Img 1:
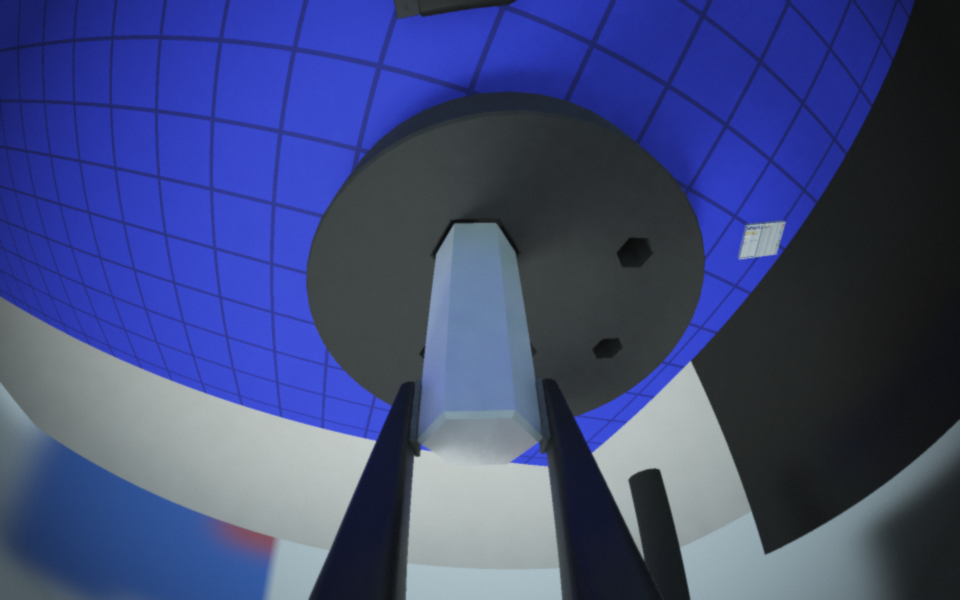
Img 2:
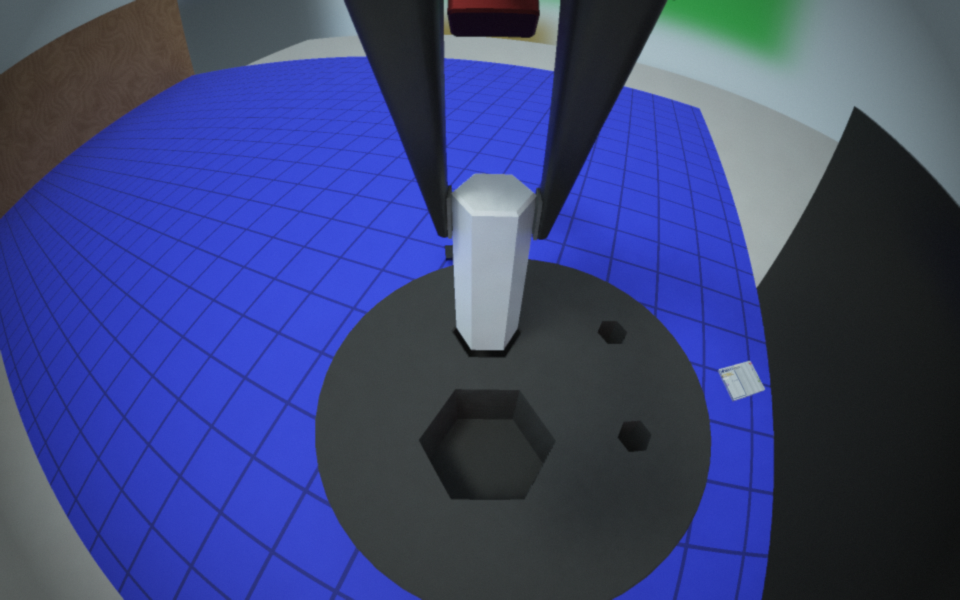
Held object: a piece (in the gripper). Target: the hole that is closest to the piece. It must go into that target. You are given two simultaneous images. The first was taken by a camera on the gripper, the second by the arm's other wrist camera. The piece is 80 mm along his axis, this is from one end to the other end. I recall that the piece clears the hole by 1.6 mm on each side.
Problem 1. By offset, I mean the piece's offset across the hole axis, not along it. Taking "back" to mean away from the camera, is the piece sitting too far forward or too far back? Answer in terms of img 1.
too far forward
